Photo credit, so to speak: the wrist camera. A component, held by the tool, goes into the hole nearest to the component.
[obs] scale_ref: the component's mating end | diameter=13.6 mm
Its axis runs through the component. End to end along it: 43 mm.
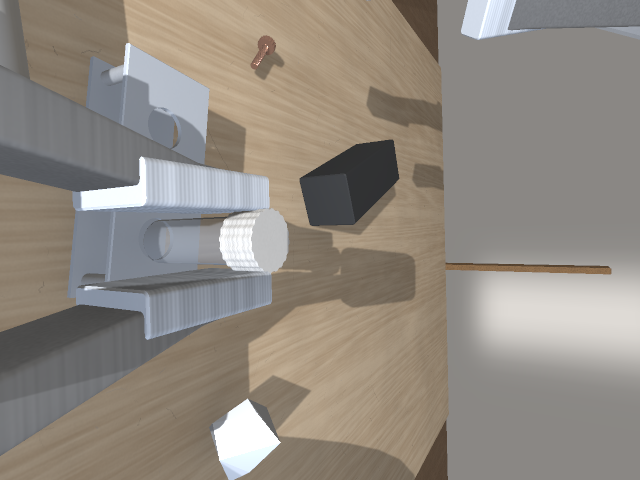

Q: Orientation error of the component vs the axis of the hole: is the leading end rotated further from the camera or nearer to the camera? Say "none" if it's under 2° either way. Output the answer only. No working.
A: none

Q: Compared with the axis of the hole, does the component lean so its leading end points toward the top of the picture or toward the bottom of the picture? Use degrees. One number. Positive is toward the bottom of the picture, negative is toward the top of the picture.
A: 0

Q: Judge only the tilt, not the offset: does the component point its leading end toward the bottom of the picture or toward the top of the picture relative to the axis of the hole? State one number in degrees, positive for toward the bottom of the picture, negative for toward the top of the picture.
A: 0

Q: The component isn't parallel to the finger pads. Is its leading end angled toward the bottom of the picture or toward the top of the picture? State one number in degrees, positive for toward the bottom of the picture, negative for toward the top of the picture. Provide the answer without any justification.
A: 0

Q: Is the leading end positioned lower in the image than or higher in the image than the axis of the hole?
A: Lower

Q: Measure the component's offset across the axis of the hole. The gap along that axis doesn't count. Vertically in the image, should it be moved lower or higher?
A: Higher

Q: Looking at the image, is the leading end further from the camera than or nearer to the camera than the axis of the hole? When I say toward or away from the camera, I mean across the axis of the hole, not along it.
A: Nearer

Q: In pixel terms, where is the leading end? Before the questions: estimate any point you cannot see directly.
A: (160, 241)

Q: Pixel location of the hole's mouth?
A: (156, 238)

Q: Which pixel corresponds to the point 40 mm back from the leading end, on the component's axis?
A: (261, 240)

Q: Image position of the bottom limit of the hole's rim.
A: (157, 259)

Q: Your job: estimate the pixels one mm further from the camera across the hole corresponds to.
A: 2.5

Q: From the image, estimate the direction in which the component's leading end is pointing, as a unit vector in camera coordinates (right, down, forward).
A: [-0.87, 0.01, 0.50]

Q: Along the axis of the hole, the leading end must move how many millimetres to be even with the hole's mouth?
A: 8.1 mm

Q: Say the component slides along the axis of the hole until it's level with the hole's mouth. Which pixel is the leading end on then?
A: (143, 241)

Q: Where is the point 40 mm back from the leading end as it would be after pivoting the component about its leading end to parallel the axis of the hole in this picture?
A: (261, 240)
